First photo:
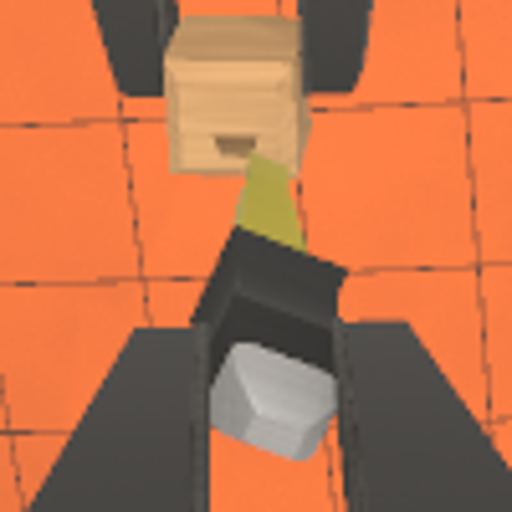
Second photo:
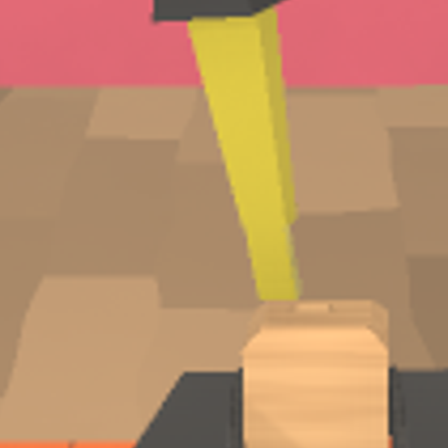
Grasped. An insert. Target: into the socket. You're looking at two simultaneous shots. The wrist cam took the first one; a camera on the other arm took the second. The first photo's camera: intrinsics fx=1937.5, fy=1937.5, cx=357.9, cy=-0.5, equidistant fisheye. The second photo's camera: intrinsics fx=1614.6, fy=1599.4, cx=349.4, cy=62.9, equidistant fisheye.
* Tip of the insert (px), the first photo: [264, 167]
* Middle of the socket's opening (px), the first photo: [235, 146]
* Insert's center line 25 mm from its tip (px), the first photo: [267, 253]
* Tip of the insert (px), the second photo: [283, 296]
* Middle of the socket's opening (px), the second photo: [312, 306]
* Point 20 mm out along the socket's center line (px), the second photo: [311, 141]
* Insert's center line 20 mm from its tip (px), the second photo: [253, 138]
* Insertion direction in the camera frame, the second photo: [0.00, 0.99, 0.13]
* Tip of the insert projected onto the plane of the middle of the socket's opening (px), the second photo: [283, 300]
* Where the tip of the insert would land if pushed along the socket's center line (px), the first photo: [264, 165]
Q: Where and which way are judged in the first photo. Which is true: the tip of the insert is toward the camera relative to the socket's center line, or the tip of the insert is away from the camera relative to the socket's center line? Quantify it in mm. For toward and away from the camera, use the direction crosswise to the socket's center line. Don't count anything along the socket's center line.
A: 1.3 mm away
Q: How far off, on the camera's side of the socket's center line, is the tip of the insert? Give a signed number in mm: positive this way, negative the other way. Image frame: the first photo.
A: -1.3
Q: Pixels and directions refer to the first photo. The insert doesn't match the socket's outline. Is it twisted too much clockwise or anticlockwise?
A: clockwise
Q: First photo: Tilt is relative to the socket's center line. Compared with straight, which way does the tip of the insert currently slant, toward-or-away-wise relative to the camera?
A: Away from the camera
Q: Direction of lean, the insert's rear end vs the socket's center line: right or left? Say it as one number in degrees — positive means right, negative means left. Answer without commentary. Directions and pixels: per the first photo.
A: 7
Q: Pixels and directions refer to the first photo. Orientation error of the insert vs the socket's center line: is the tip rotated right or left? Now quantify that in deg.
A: 7° left
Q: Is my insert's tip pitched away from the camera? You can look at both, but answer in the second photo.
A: Yes.
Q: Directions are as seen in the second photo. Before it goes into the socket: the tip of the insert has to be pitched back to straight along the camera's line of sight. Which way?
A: Toward the lens
